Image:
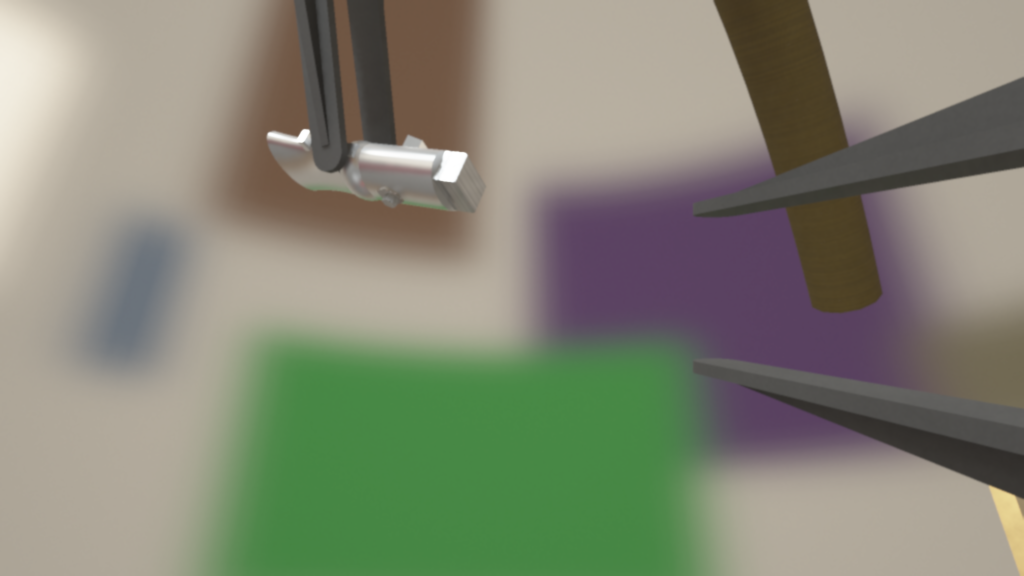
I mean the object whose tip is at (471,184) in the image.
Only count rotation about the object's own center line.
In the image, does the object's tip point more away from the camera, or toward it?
toward
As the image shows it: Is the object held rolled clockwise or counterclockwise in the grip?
clockwise
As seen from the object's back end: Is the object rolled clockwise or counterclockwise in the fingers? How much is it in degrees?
counterclockwise, 26.9 degrees
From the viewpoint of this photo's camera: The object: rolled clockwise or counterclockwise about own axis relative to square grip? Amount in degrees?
clockwise, 26.9 degrees
